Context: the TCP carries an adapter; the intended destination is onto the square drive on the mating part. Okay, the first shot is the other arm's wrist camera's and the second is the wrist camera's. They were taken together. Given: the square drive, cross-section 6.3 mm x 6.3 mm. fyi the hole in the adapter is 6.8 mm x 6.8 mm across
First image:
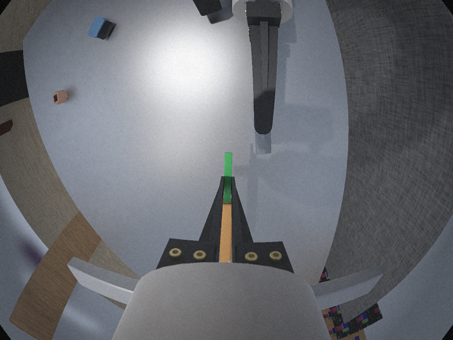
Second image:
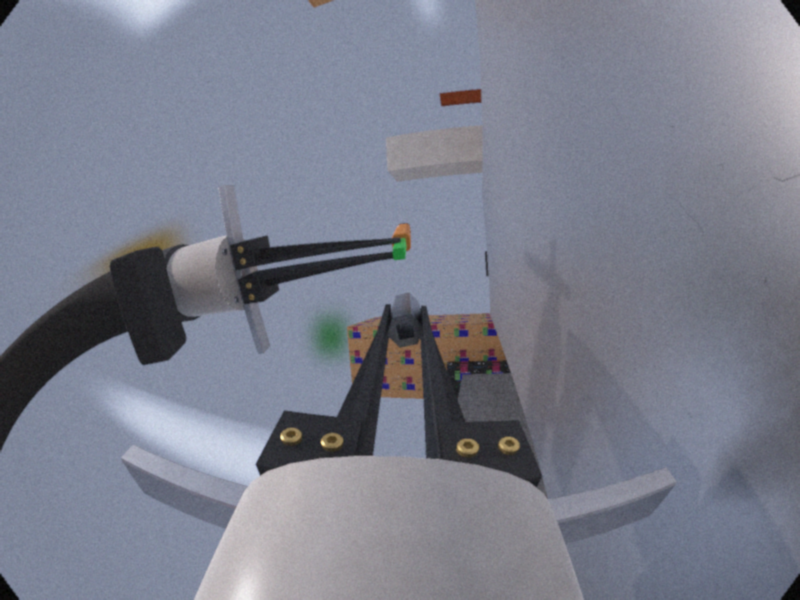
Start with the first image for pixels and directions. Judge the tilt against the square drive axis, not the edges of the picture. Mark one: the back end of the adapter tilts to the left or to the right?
left
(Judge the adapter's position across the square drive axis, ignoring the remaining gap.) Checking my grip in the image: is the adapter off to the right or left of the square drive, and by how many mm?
Right, 28.4 mm
